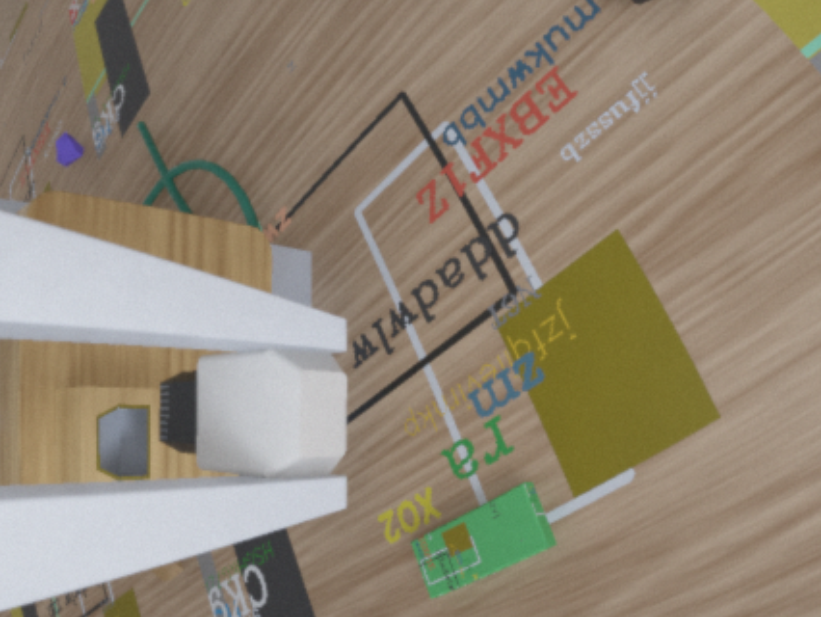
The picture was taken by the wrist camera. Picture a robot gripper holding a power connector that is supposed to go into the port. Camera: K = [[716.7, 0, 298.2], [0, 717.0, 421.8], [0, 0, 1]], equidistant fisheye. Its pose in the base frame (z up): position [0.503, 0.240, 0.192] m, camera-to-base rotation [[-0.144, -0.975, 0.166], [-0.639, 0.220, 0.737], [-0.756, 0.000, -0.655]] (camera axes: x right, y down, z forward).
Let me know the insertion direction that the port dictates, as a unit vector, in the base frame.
[0.22, 0.98, 0.00]
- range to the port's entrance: 19.3 cm

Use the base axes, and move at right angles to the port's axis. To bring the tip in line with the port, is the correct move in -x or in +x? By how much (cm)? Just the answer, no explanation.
0.7 cm -x
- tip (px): [186, 412]
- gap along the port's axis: 4.0 cm

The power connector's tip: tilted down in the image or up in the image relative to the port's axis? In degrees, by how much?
1° up

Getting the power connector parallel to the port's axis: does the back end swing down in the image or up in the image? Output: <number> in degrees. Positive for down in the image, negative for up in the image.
-1
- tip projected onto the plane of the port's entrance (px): [107, 414]

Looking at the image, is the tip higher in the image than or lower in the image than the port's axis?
higher

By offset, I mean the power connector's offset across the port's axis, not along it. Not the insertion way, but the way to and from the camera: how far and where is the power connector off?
5 mm too close to the camera
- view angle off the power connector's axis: 32°
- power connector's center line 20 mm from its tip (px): [240, 413]

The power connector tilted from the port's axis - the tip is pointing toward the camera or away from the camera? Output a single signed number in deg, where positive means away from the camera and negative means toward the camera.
0
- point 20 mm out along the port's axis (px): [160, 444]
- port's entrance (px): [123, 442]

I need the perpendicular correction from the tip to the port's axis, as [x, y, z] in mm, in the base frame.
[-7.4, 1.7, -4.9]
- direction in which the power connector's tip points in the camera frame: [-0.66, -0.02, 0.75]
